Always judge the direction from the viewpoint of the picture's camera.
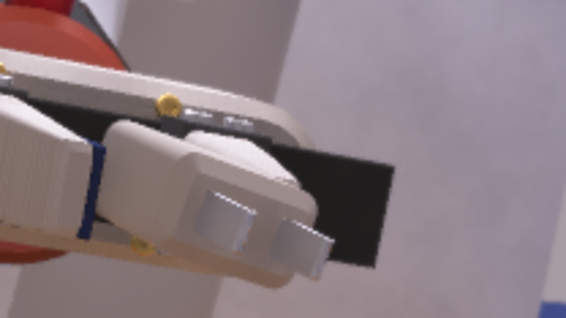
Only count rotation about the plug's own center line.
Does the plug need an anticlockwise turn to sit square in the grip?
yes
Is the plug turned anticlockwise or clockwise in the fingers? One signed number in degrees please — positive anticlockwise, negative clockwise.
-10
